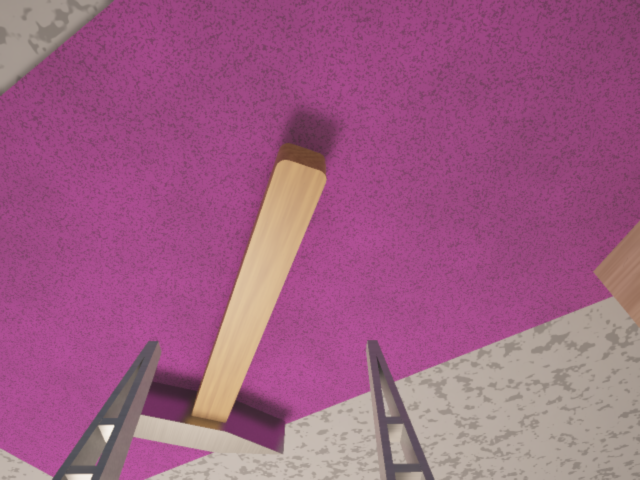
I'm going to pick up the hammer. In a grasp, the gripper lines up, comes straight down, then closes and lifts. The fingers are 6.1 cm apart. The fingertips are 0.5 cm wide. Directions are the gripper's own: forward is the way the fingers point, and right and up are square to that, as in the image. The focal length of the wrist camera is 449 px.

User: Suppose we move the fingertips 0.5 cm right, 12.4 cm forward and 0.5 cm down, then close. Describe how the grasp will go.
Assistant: It swings in the fingers, since they grip too far from its center of mass.
